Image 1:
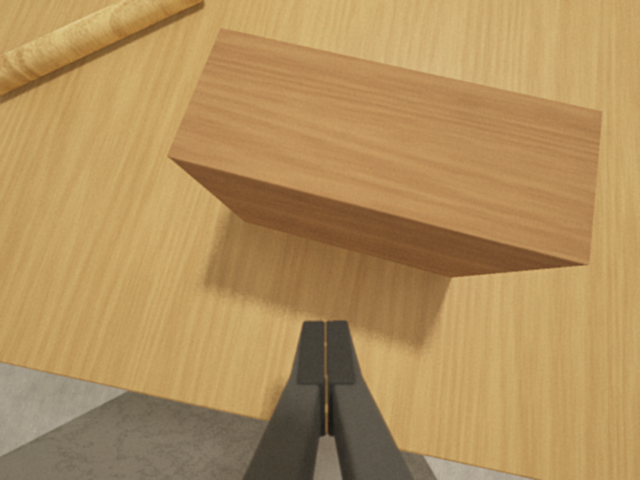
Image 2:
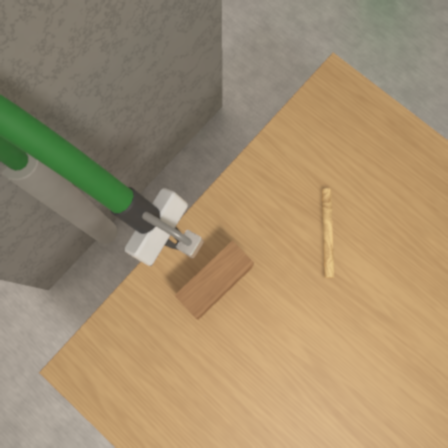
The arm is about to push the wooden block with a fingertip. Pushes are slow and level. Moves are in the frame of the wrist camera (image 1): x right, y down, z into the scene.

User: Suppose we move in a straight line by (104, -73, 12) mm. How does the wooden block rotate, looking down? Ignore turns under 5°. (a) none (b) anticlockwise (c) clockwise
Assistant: b

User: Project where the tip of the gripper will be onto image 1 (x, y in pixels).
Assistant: (577, 154)

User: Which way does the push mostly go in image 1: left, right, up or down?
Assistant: right

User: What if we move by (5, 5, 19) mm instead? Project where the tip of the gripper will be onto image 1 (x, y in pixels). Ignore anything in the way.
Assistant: (336, 339)

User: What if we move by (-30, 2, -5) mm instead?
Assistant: (239, 358)
